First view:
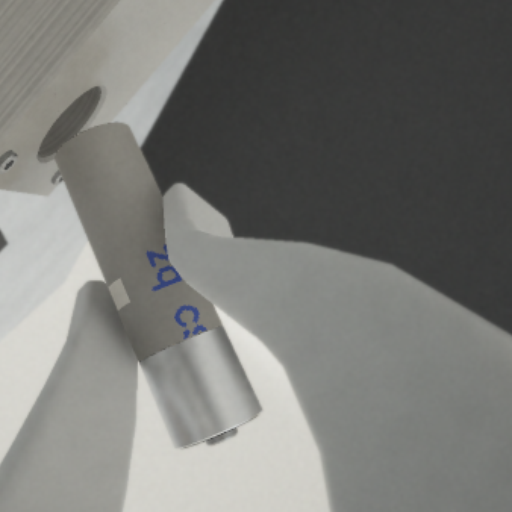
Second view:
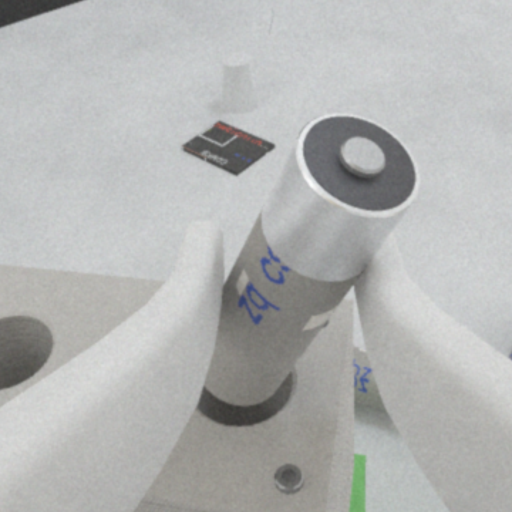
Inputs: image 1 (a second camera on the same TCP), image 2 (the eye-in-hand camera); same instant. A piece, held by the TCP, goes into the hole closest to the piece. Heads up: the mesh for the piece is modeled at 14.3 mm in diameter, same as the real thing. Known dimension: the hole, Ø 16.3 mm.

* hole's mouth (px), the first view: x=72, y=124
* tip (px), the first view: x=92, y=142
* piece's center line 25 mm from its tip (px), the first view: x=150, y=275
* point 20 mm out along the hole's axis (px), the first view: x=157, y=199
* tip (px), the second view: x=238, y=361
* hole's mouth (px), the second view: x=240, y=379
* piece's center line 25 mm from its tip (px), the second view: x=288, y=278
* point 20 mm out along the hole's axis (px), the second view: x=229, y=287
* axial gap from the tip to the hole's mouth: 5.0 mm
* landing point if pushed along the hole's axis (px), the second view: x=240, y=382
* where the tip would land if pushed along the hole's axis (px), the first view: x=71, y=124
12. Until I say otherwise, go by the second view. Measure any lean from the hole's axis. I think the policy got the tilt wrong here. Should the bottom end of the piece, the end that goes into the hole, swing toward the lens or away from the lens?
toward
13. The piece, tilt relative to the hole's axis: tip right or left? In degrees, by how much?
left, 18°
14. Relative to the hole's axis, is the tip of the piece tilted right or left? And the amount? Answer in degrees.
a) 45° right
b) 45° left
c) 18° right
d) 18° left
d
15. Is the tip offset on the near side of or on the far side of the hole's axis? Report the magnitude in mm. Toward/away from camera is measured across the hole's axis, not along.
near side, 0.7 mm
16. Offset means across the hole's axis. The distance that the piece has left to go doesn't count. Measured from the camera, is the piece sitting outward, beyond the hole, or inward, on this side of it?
Inward
